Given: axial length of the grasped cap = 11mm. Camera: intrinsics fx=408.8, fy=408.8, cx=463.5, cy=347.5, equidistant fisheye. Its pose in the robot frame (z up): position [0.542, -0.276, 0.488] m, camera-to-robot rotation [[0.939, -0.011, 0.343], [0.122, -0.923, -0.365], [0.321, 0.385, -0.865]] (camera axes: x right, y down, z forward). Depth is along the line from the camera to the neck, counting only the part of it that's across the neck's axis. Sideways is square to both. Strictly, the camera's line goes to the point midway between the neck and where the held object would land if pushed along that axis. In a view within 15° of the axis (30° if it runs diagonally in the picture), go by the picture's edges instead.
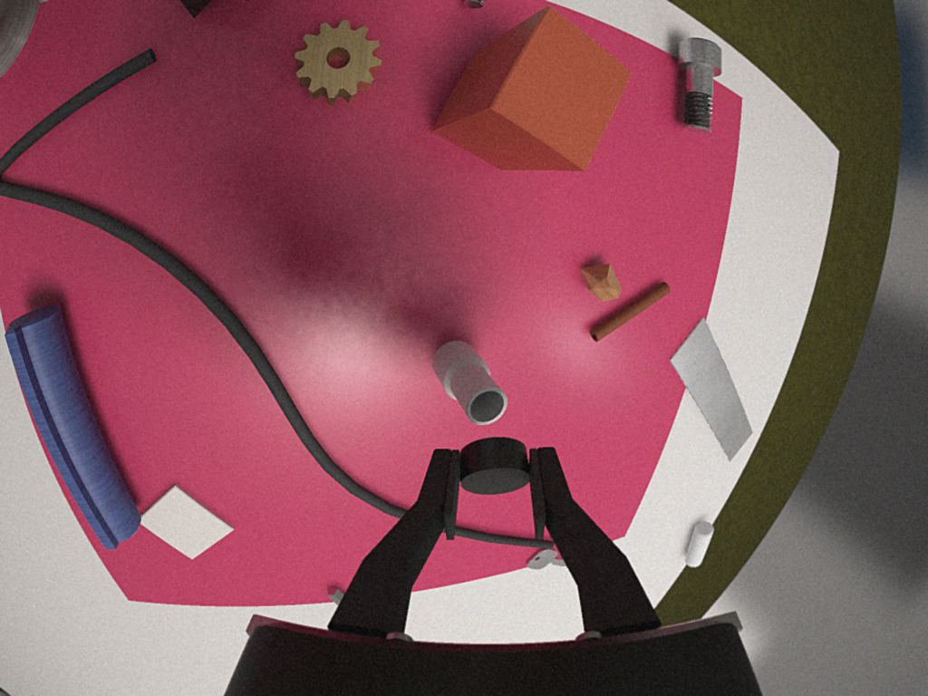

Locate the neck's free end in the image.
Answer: (487, 406)

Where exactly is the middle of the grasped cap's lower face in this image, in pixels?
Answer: (493, 452)

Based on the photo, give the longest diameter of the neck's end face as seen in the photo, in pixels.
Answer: 44 px

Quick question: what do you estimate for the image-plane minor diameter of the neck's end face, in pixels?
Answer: 34 px

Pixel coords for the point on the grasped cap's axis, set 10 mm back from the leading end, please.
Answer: (495, 479)

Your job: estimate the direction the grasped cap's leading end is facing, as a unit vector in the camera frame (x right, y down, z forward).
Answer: [-0.05, -0.75, 0.66]

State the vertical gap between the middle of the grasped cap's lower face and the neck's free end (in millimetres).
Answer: 21 mm

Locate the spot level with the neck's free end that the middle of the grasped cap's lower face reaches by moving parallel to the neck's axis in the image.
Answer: (471, 419)

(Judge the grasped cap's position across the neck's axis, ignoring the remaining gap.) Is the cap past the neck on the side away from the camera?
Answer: Yes

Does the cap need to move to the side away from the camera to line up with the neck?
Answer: No

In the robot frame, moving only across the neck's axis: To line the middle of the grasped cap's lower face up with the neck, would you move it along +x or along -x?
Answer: +x

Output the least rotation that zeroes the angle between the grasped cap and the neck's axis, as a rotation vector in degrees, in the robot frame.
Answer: [-27, 11, 0]

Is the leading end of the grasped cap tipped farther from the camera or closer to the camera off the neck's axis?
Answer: closer

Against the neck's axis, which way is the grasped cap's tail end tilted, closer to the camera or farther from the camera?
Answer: farther

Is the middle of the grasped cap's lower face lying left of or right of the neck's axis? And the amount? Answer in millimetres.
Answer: left, 8 mm

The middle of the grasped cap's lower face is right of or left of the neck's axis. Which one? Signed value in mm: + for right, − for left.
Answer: -8

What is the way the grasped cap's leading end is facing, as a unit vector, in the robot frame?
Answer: [0.19, 0.45, -0.87]

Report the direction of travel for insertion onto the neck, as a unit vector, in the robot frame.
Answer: [0.00, 0.00, -1.00]
